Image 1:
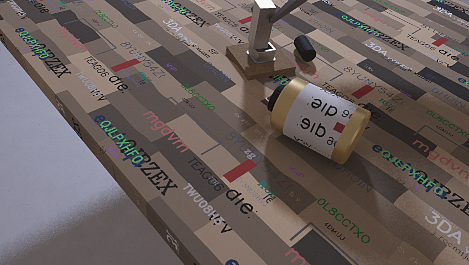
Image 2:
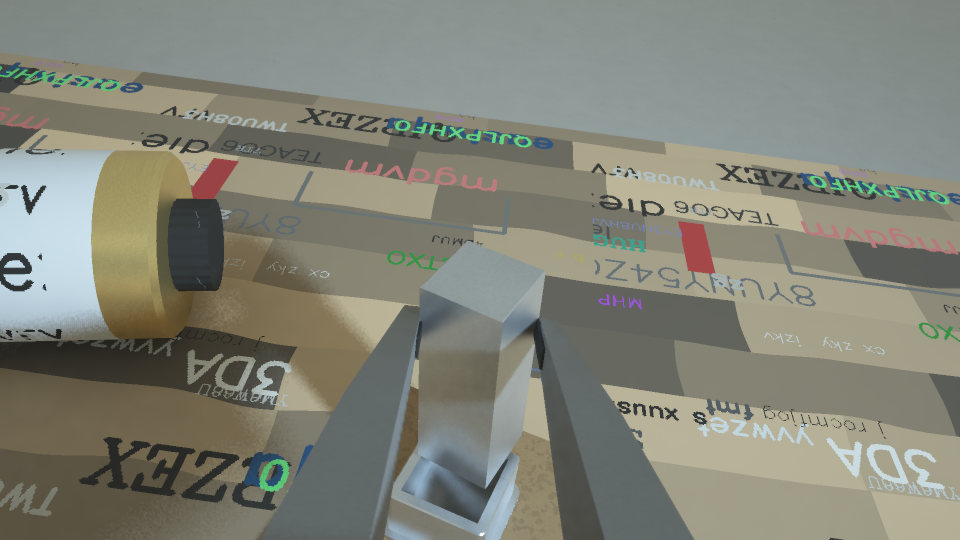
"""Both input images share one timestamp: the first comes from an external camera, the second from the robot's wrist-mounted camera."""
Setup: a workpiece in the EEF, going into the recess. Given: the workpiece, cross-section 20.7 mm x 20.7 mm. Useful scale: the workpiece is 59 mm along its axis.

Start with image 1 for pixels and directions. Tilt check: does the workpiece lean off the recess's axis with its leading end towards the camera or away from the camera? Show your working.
If it were straight, the workpiece would be seen about 59° from end-on
It's seen about 57° from end-on
Its tail end leans 59 - 57 = 2° towards the camera, so its leading end points away from the camera
Answer: Away
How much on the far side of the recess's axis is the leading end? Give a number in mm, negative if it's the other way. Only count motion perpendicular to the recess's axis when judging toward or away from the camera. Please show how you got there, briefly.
Image 1: leading end at (257, 44), recess at (262, 45)
Image 2: leading end at (470, 445), recess at (456, 474)
Let g be the gap along the axis, d the offset away from image 1's camera, and s the offset to the right in image 1
s ≈ -7.0 mm
In image 1 it looks 0.9 mm out along the axis: 0.85 g + 0.52 d = 0.9
In image 2 it looks 8.1 mm out along the axis: 0.58 g - 0.63 d - 0.52 s = 8.1
Solving: g = 3.4 mm, d = -3.9 mm
Answer: -3.9
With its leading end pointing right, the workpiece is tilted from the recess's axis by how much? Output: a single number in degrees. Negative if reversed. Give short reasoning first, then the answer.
Leading end at (257, 44)
50 mm back along its center line: (264, 9)
If it were straight, that would be at (263, 9)
The difference has a component of 1.1 px right
At about 0.81 px/mm, that's 1.1 / 0.81 = 1.4 mm
Its tail end leans asin(1.4 / 50) = 2° that way, so its leading end points left
Answer: -2
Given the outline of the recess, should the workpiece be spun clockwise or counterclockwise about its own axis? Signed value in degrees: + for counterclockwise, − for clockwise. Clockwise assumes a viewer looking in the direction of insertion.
+7
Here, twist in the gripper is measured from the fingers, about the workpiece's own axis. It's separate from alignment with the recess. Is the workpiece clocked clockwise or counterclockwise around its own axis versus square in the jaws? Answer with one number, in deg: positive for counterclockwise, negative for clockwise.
-28
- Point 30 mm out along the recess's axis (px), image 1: (266, 25)
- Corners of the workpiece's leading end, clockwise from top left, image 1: (247, 40), (262, 39), (267, 48), (252, 49)
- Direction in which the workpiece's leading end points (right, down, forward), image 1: [-0.12, 0.67, 0.73]
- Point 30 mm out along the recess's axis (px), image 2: (465, 400)
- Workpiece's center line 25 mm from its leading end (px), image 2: (475, 381)
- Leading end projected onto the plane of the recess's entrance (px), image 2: (469, 453)
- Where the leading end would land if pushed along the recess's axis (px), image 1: (257, 46)
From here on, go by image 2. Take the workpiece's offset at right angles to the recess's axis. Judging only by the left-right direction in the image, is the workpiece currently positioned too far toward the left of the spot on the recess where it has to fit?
No
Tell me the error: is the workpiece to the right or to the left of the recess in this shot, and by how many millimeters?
To the right, 2.8 millimeters
